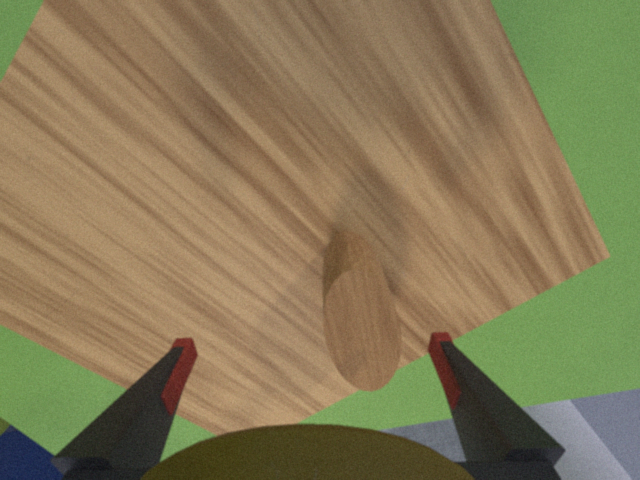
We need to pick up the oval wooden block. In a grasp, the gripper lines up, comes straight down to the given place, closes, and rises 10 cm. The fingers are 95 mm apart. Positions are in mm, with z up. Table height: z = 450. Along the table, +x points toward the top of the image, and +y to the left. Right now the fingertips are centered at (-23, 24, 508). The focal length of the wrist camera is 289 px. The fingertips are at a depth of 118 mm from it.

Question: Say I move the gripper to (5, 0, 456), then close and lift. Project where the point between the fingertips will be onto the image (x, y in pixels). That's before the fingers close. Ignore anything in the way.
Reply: (360, 225)

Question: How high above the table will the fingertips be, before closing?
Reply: 6 mm

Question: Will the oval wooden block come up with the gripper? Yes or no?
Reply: No
